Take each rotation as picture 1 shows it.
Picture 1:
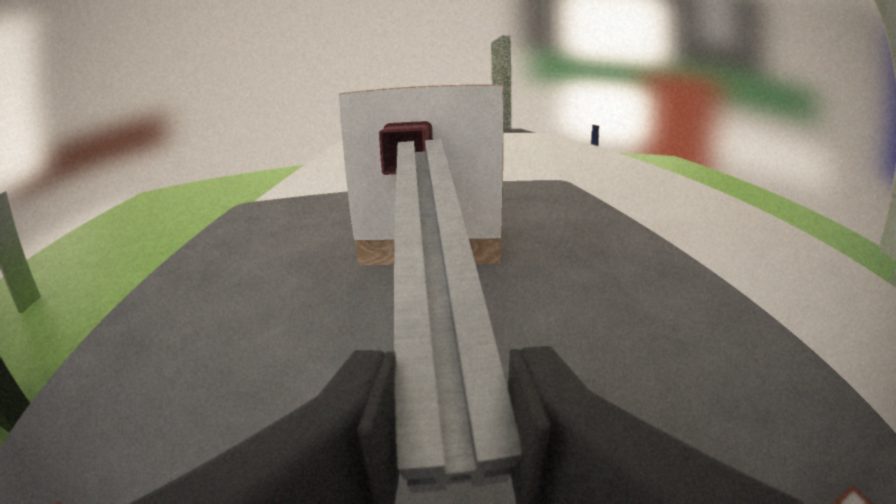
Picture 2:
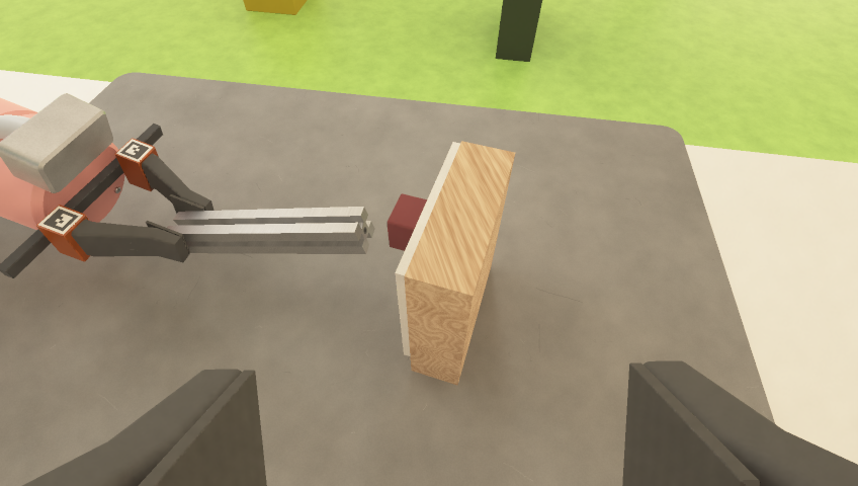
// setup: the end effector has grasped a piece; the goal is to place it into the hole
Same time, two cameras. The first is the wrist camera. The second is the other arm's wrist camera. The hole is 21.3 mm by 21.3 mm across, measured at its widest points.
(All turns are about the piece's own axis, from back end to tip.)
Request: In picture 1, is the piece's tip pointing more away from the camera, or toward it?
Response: away
